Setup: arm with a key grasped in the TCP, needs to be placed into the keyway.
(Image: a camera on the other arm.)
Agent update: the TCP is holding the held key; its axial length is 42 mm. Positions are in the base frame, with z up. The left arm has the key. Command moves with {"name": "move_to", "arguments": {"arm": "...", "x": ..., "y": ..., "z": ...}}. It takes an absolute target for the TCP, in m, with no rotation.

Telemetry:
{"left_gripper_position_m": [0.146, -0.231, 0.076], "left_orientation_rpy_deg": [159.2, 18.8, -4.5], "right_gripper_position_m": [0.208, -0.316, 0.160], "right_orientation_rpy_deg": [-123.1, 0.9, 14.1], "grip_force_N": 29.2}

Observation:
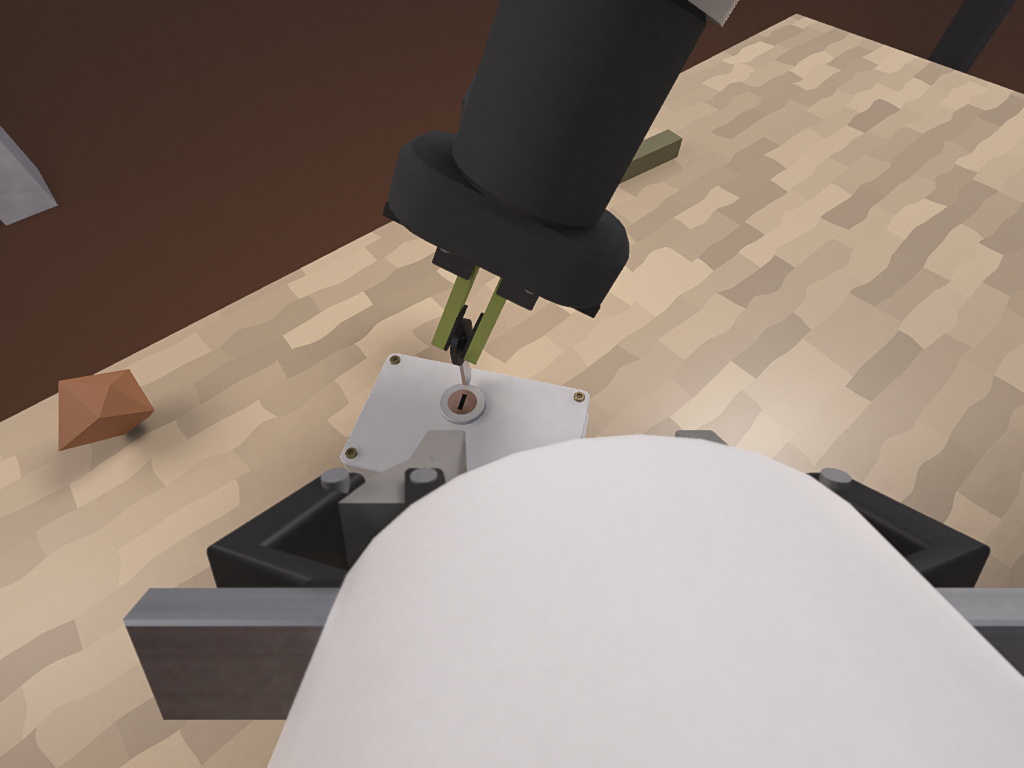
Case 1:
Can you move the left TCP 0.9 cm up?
{"name": "move_to", "arguments": {"arm": "left", "x": 0.146, "y": -0.231, "z": 0.085}}
